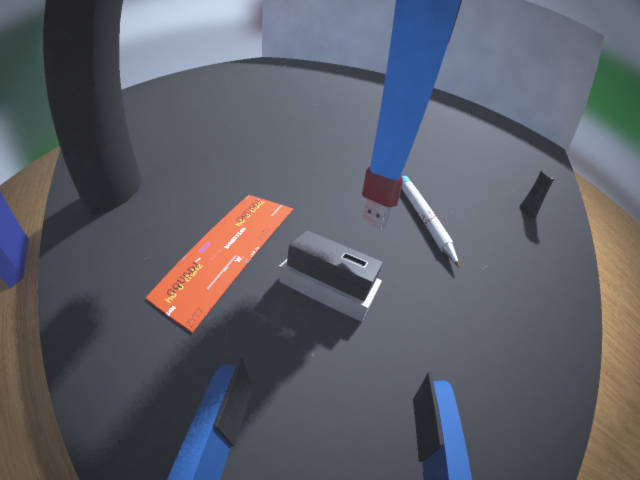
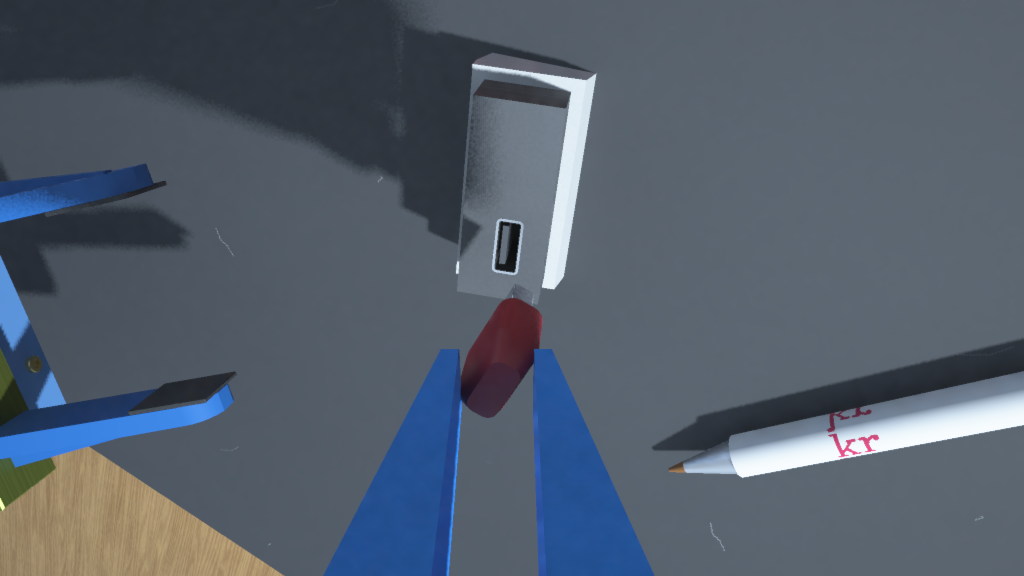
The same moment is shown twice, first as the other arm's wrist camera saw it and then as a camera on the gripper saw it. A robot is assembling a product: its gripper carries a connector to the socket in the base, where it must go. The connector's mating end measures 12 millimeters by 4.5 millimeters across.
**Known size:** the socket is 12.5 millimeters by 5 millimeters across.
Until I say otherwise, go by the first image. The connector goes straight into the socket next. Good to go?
Not yet. Swing the connector's rear end 4.0° right and 3.2° toward the camera, pivoting on its tip. Turn it 23.2° counterclockwise, as seen from its rear end. Move the connector 4.1 mm left and 3.5 mm toward the camera. Then guide it straight in.
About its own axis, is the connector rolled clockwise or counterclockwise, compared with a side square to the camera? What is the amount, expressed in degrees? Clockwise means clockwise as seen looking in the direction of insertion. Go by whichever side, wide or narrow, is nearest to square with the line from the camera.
Clockwise, 34.2°
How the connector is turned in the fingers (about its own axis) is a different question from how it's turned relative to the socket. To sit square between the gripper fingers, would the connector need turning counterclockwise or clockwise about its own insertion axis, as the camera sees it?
Counterclockwise
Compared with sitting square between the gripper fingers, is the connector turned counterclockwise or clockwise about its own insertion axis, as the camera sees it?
Clockwise
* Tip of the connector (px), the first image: [374, 223]
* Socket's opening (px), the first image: [354, 259]
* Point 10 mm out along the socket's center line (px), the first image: [359, 243]
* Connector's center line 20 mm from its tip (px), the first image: [382, 184]
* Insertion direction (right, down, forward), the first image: [-0.17, 0.83, 0.53]
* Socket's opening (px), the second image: [507, 247]
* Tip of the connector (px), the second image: [510, 310]
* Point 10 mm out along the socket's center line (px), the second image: [500, 267]
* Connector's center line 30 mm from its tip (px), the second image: [493, 389]
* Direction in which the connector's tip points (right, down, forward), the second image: [0.09, -0.42, 0.90]
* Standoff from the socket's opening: 21.3 mm
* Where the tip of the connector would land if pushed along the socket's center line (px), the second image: [523, 263]
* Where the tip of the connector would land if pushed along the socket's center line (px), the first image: [363, 258]
